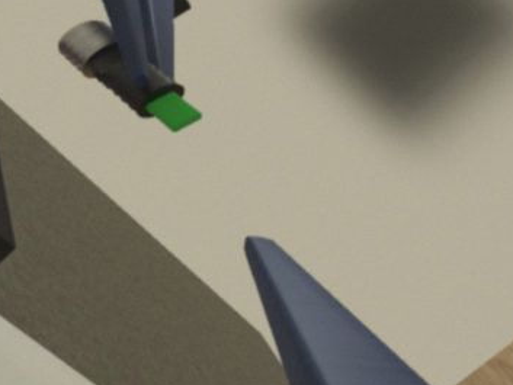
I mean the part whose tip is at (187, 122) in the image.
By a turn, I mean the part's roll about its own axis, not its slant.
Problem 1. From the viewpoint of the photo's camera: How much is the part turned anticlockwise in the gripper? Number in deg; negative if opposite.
-16

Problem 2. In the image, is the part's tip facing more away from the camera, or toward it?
toward

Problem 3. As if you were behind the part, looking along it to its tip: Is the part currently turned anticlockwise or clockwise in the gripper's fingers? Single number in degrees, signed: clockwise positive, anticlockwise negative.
-16

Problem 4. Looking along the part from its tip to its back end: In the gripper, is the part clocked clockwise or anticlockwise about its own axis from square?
clockwise
